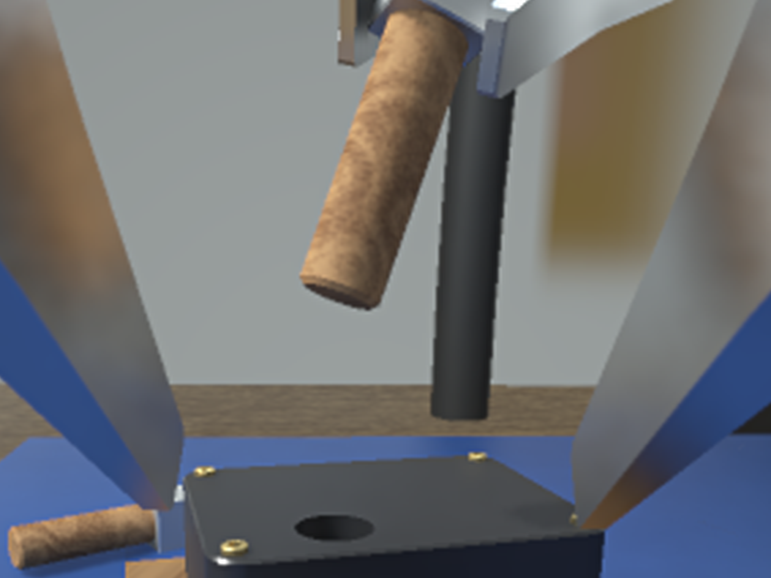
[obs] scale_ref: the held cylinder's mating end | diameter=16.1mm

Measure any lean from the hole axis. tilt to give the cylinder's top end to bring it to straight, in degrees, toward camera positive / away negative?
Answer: +13°
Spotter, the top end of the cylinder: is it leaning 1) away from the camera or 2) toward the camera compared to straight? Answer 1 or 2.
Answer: 1
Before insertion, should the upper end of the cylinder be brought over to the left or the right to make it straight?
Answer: left
